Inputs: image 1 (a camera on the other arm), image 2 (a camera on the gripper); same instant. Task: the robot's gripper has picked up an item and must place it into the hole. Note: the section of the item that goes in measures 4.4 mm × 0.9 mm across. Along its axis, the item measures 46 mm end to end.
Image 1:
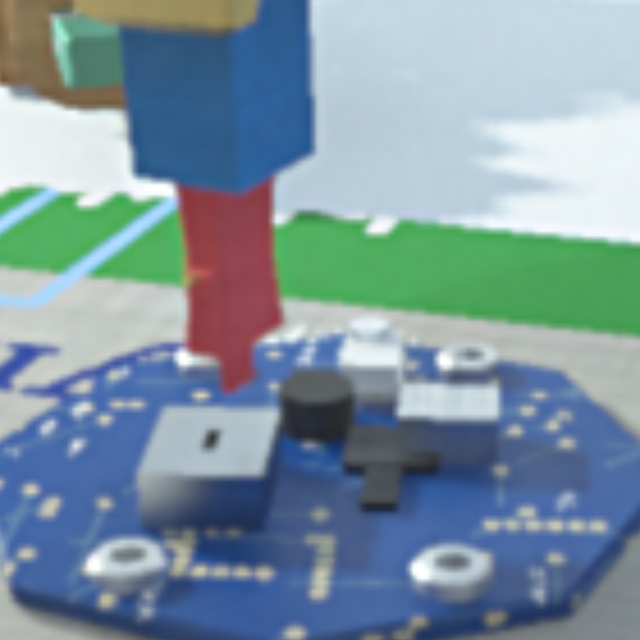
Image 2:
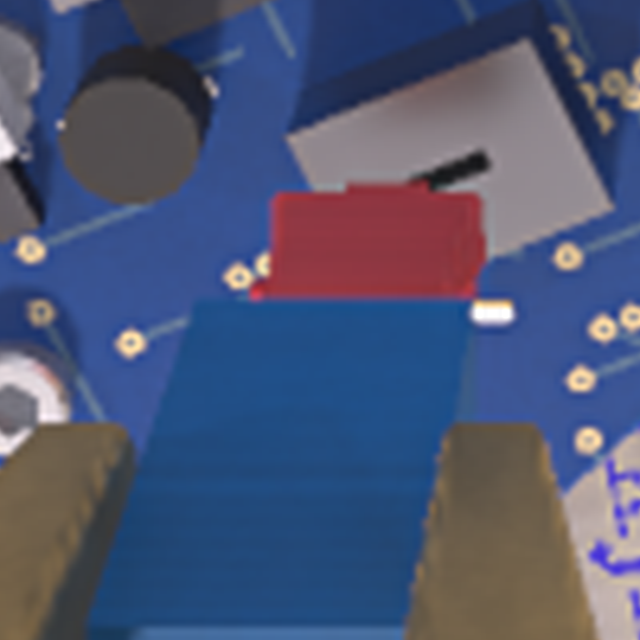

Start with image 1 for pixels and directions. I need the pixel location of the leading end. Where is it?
(238, 385)

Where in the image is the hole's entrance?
(211, 440)

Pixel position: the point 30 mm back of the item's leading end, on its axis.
(219, 62)

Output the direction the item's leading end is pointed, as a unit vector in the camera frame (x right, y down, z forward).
[0.02, 0.87, 0.49]

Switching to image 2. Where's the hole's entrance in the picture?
(450, 173)

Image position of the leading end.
(388, 189)

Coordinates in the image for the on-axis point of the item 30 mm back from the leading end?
(312, 513)

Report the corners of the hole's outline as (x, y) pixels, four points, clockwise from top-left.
(405, 179), (484, 148), (494, 168), (416, 199)

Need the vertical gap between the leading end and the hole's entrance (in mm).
4.8 mm

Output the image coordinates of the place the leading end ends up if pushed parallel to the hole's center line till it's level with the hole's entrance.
(398, 147)

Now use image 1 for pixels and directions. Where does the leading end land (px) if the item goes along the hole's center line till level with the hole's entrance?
(241, 431)

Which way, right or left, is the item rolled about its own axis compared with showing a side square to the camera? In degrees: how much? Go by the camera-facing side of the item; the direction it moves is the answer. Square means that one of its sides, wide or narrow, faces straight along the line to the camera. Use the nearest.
Can't tell exactly from this view: probably between 61° left and 16° left. I'd look again from closer, or from another side.

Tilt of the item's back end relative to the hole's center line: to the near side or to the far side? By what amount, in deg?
0°

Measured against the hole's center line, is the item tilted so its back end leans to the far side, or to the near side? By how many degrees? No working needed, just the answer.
0°

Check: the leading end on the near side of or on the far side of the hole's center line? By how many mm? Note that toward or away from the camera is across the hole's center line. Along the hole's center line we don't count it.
Far side, 1.5 mm

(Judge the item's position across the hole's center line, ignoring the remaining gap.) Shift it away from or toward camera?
Toward

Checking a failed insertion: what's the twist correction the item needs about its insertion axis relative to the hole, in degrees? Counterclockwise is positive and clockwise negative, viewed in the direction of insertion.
24°

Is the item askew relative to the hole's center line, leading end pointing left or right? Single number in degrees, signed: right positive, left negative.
0

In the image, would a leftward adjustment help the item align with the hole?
Yes

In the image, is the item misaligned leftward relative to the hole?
No

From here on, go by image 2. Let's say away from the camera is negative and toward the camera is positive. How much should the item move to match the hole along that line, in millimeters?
-0.9 mm

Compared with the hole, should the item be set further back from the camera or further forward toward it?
Further back
